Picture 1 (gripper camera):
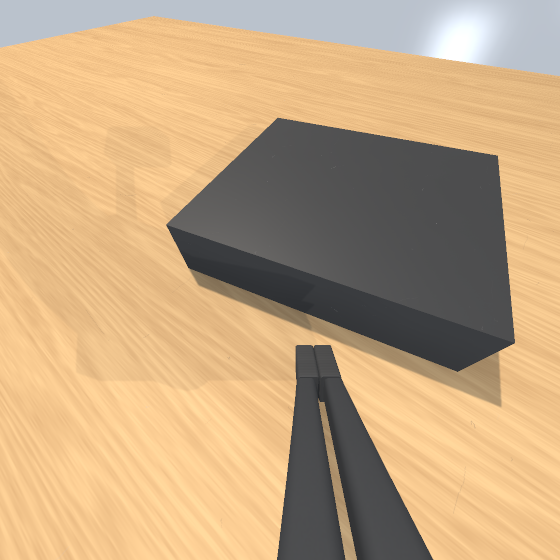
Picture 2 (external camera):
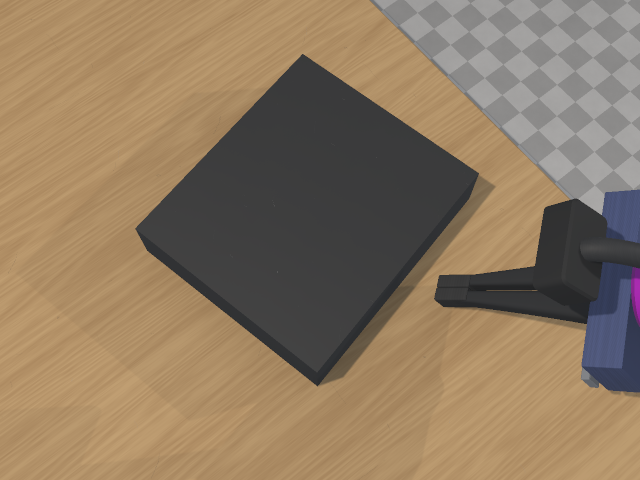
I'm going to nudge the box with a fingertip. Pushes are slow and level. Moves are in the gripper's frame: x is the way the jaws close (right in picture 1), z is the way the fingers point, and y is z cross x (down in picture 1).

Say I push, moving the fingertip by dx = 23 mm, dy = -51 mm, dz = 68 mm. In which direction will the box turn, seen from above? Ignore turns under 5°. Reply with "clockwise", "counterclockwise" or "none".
none

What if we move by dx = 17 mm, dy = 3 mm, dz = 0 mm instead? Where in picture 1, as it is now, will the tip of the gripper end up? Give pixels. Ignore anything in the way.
(342, 361)

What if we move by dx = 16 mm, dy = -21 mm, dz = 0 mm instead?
(341, 323)

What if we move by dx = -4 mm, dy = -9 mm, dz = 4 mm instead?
(305, 338)

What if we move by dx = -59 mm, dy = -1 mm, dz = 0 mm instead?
(211, 355)

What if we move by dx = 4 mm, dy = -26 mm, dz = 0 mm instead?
(321, 315)

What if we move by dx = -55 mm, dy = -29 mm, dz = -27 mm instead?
(198, 336)
